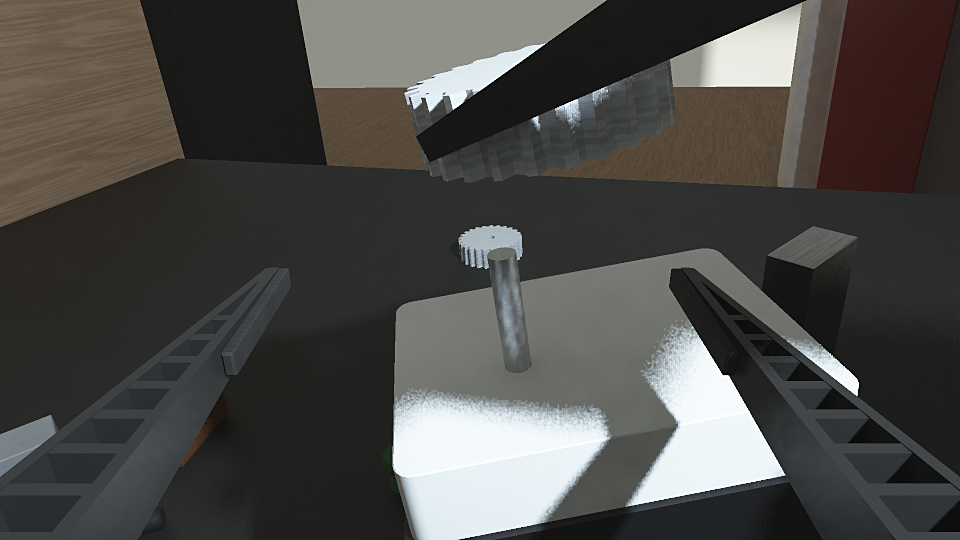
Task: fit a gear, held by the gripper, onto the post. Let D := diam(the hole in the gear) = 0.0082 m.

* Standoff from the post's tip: 31.5 mm
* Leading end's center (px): (546, 137)

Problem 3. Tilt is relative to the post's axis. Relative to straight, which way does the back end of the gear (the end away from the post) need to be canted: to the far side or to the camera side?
Camera side
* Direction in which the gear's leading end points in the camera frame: [0.23, 0.89, 0.40]
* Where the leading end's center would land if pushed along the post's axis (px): (559, 264)
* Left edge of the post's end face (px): (486, 255)

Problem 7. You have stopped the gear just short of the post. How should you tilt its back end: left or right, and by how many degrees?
Right, 5°

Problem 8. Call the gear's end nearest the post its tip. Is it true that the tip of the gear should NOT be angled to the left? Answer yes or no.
no

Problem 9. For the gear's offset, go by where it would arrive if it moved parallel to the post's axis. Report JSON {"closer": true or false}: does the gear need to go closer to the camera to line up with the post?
{"closer": false}
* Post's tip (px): (501, 253)
